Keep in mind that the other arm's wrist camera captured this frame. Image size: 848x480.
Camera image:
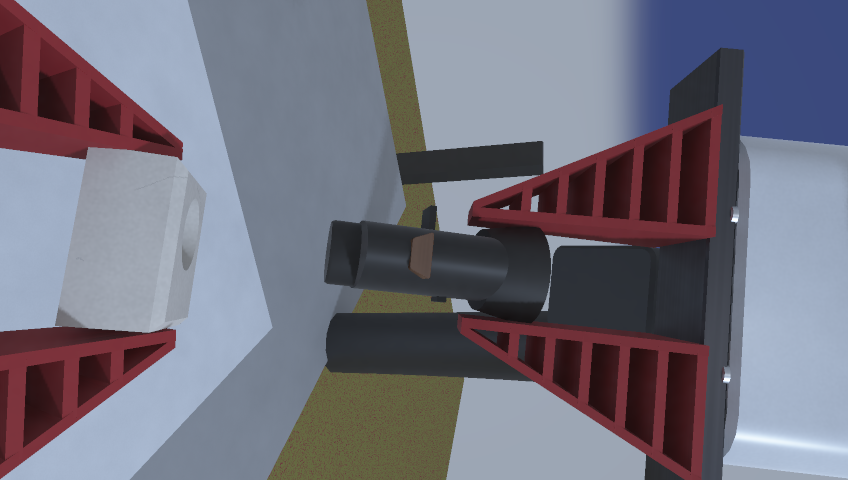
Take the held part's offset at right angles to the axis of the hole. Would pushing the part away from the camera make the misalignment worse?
Yes

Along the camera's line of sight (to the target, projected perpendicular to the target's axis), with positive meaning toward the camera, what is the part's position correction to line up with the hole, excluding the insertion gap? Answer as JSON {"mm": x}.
{"mm": 3.8}

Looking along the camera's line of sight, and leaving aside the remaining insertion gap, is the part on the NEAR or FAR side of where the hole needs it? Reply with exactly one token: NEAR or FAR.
FAR
